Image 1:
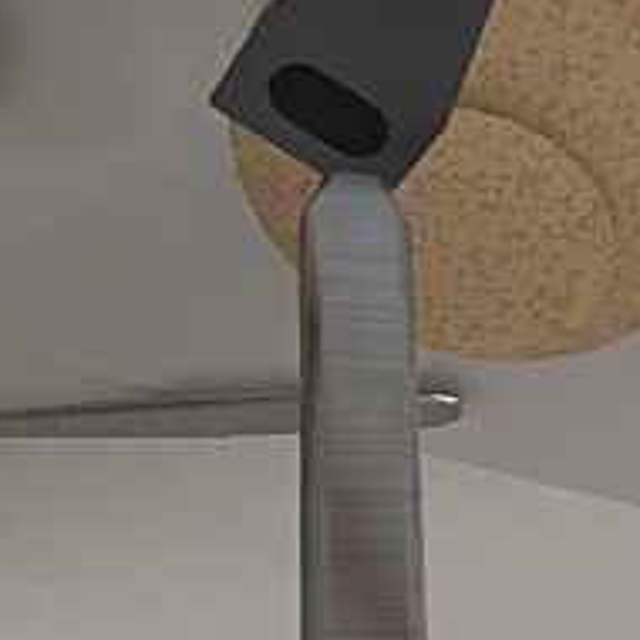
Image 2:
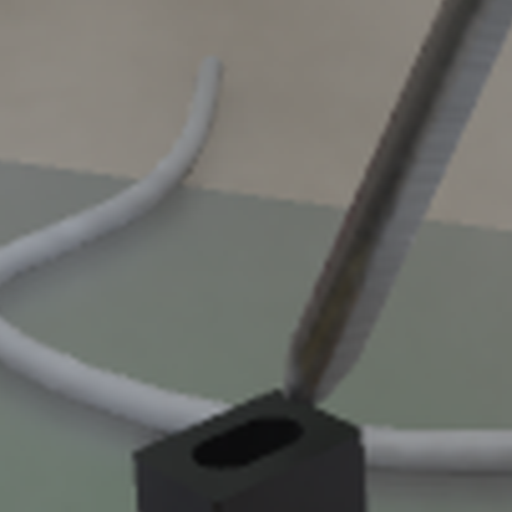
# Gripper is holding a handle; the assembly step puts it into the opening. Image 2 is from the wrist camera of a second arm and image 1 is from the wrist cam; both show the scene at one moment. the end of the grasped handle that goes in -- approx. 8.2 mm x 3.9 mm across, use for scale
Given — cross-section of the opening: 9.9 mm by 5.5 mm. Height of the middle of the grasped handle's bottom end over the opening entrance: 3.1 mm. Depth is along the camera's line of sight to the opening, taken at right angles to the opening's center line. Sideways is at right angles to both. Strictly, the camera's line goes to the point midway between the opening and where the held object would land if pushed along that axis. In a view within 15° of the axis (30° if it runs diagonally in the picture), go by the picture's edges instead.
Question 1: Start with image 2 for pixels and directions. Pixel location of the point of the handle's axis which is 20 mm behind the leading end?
(407, 166)

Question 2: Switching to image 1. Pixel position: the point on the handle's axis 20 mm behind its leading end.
(359, 420)

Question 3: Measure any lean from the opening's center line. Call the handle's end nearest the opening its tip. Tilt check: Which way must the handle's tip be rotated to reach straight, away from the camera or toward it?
The tip must be rotated 18.0° away from the camera.

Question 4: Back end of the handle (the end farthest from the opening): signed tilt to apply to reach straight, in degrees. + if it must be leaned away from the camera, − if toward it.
-18.0°

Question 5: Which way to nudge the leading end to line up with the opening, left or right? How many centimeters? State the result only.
0.4 cm left

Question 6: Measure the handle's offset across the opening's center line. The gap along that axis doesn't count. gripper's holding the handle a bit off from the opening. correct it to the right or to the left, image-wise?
to the left

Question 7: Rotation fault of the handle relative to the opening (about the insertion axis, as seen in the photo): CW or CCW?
CCW

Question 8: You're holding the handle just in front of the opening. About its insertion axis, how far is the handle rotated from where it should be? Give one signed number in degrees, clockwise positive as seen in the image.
-16.6°

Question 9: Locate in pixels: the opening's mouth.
(328, 111)

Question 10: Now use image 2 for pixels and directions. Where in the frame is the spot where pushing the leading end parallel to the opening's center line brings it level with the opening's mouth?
(306, 432)

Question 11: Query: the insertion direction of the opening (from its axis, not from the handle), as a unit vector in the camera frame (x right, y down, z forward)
[0.07, 0.95, 0.30]

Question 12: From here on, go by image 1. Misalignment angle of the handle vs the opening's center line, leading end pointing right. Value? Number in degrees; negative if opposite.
-21.0

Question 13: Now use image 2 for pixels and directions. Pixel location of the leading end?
(304, 396)

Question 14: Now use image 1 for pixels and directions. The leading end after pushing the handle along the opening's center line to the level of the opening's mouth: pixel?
(363, 159)

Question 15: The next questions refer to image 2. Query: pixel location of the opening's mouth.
(248, 442)

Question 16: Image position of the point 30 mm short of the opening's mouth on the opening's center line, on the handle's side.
(220, 74)

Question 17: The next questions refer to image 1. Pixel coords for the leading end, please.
(354, 181)

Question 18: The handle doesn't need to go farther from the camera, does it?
No, it doesn't.

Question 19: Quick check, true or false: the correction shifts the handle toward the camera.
True

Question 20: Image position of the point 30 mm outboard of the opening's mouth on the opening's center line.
(202, 361)

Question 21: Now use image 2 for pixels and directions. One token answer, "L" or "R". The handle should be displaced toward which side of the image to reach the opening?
L

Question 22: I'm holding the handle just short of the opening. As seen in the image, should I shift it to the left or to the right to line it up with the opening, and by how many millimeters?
To the left, 5 mm
